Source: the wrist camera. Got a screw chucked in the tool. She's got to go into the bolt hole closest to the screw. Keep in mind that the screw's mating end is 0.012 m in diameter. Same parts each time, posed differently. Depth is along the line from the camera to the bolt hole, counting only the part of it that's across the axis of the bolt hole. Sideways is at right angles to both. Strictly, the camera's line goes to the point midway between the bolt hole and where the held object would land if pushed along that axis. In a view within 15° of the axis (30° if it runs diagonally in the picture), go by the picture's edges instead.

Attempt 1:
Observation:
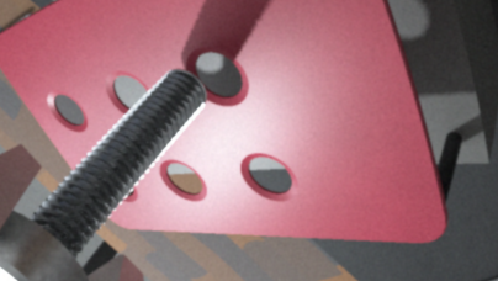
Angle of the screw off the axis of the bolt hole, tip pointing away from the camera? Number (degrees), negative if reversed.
0.0
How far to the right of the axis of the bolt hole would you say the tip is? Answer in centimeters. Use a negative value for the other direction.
-0.3
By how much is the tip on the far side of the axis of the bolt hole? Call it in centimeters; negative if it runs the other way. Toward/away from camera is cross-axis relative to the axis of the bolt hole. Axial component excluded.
0.5

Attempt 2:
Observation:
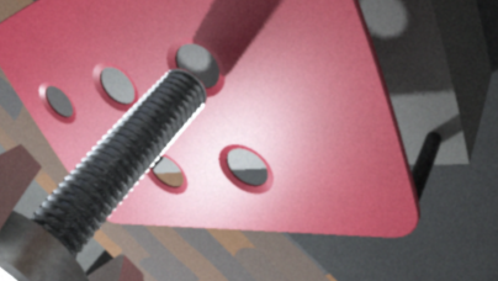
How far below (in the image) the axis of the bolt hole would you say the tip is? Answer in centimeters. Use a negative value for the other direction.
0.2

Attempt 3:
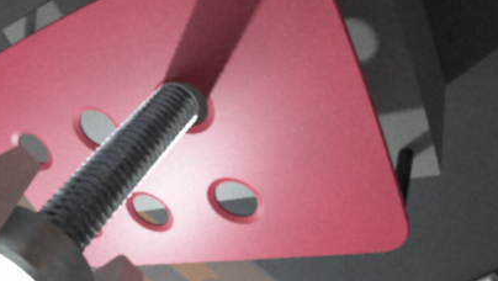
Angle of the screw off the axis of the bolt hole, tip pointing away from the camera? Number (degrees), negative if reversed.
-1.9
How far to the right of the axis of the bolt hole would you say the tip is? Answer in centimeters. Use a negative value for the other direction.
-0.2
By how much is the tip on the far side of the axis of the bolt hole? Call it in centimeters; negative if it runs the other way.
-0.1

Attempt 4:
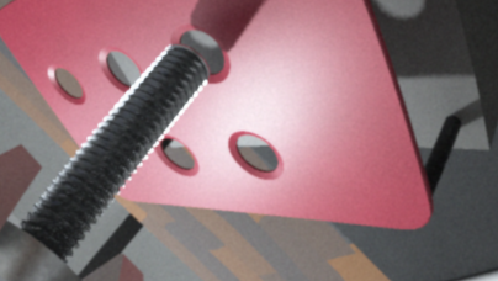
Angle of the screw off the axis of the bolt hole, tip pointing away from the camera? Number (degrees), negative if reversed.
-3.5
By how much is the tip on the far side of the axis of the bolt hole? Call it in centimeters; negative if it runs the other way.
-0.2

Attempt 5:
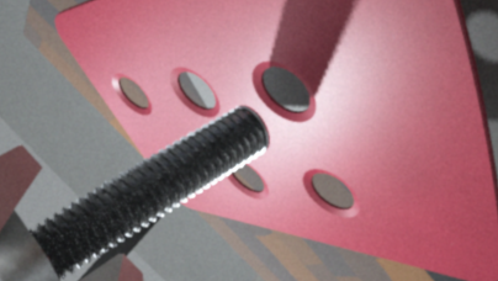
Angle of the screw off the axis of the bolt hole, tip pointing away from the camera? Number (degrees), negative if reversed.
0.6
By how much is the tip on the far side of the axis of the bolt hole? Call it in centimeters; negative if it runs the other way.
0.6

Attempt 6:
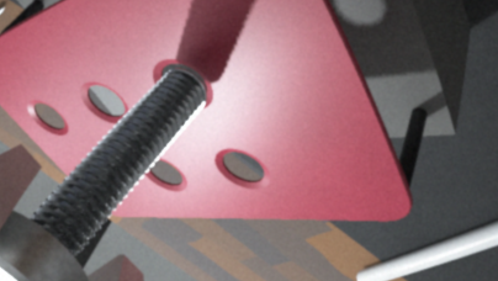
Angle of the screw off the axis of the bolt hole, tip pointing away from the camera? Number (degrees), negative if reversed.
3.6
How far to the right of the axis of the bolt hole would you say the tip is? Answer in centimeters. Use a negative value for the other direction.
0.1
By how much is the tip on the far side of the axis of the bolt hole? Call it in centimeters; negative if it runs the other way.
-0.4

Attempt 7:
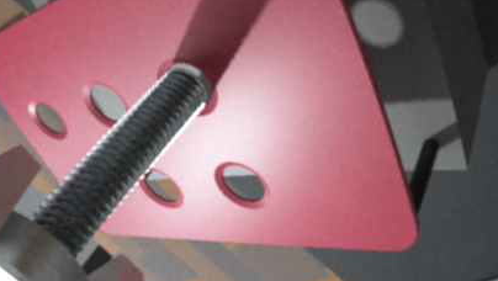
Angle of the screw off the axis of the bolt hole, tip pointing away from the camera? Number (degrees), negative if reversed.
0.0
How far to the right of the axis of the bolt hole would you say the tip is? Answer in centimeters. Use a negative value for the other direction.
0.0
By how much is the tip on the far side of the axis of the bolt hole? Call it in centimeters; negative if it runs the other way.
0.0
